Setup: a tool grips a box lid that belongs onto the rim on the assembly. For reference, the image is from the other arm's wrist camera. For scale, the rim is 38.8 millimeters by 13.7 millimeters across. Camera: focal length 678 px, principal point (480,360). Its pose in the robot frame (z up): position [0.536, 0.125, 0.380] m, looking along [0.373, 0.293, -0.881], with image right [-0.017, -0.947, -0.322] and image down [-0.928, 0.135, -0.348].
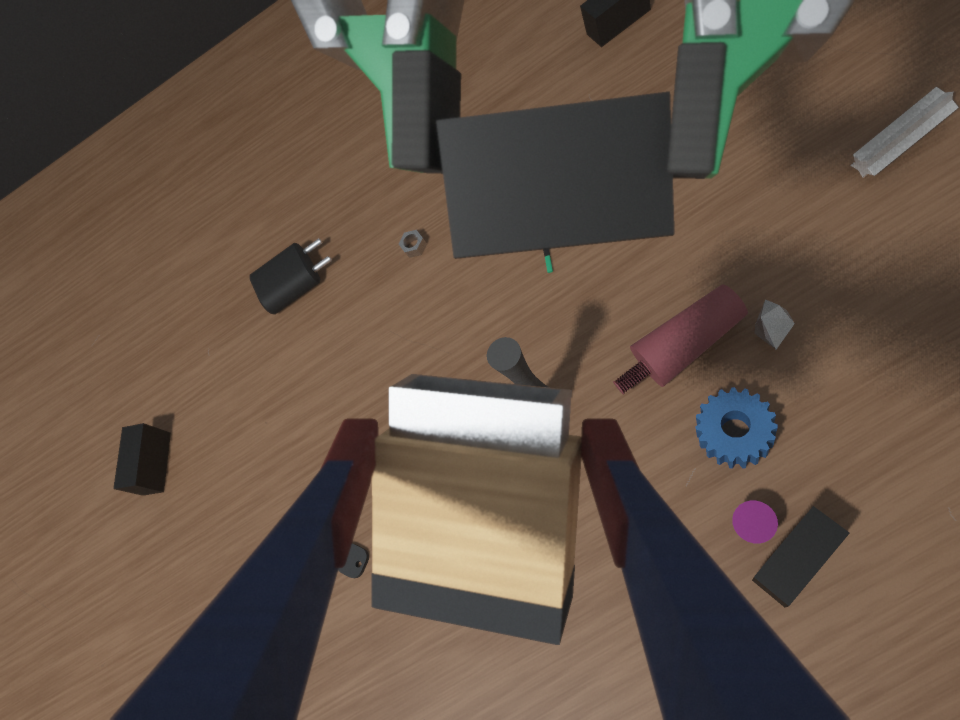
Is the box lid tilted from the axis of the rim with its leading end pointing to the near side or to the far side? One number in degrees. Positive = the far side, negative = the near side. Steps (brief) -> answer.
If it were straight, the box lid would be seen about 87° from end-on
It's seen about 83° from end-on
Its rear end leans 87 - 83 = 4° to the near side, so its leading end points to the far side
Answer: 4

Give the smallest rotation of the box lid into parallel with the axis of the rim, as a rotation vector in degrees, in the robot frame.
[5, 6, -5]

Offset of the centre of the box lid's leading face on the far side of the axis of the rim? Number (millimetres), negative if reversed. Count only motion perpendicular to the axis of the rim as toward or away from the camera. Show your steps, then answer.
Leading end at (560,241), rim at (481,388)
Gap along the axis ≈ 33.2 mm
Pushed straight on, it lands at (551,393)
Its miss has a component of 1.8 px to the near side
Scale that way ≈ 1.18 px/mm
Offset = 1.8 / 1.18 = 1.5 mm
Answer: -1.5

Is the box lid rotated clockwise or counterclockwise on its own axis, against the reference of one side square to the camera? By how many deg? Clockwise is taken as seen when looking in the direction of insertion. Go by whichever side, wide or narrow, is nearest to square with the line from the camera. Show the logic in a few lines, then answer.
Across its leading end, its midline runs from (457,252) to (665,230)
Square to the camera, that would run from (458,252) to (665,231)
So it's rolled about 2° counterclockwise
Answer: 2 deg counterclockwise

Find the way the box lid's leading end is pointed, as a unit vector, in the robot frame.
[-0.78, 0.10, -0.62]

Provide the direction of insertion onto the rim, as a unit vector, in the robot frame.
[-0.82, 0.23, -0.52]

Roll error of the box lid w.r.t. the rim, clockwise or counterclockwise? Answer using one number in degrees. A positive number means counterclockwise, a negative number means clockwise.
12

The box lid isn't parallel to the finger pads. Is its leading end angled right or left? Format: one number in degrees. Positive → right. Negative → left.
7

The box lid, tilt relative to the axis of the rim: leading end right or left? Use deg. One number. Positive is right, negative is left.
8

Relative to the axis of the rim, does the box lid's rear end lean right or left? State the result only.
Left

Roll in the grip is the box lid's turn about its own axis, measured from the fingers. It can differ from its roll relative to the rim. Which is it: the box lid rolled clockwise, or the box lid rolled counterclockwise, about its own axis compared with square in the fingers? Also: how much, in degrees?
12 deg counterclockwise
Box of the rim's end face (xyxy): [389, 373, 571, 406]
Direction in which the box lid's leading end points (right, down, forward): [0.11, 0.95, 0.29]
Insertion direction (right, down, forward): [-0.03, 0.98, 0.22]
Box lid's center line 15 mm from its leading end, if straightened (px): (564,167)
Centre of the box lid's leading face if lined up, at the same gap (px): (486,238)
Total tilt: 9 deg
